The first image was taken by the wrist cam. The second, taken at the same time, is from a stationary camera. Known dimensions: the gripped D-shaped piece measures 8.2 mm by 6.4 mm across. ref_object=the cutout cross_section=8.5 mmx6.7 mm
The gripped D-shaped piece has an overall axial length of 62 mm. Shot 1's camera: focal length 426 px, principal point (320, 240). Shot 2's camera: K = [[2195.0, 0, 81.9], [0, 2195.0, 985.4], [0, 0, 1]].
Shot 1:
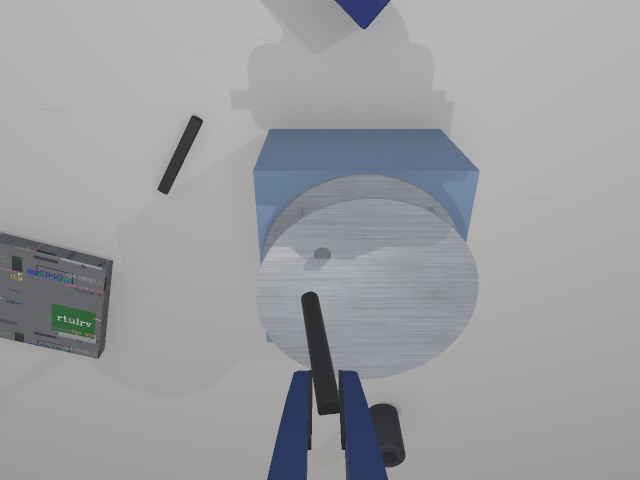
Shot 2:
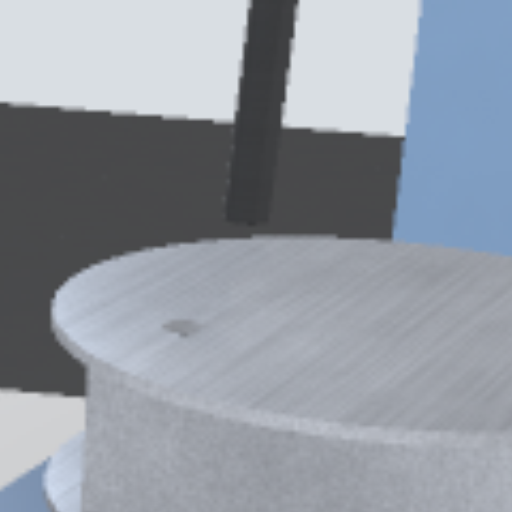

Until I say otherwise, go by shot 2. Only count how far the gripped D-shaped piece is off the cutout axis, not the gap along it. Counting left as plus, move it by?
9 mm
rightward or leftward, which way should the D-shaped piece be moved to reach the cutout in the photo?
leftward
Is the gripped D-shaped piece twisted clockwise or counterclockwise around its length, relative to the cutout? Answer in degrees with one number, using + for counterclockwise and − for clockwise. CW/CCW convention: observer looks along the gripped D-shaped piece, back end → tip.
0
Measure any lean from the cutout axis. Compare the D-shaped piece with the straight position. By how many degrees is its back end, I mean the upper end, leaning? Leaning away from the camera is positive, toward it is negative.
+7°
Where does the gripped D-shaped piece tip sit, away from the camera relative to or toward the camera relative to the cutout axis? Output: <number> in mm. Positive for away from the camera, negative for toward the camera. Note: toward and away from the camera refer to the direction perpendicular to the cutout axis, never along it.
-10
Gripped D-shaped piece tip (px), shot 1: (309, 298)
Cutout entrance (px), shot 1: (322, 254)
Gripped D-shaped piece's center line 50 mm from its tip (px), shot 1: (324, 382)
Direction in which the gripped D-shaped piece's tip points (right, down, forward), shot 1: [-0.13, -0.49, 0.86]
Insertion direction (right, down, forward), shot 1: [0.00, -0.49, 0.87]
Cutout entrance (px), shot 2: (186, 327)
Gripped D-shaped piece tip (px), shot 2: (247, 222)
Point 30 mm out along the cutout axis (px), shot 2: (200, 140)
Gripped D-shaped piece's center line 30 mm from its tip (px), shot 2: (274, 18)
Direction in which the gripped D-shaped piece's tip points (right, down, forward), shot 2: [-0.10, 0.90, 0.43]
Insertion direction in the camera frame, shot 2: [-0.05, 0.84, 0.54]
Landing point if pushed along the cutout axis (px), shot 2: (236, 347)
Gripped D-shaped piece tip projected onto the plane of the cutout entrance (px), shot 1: (310, 274)
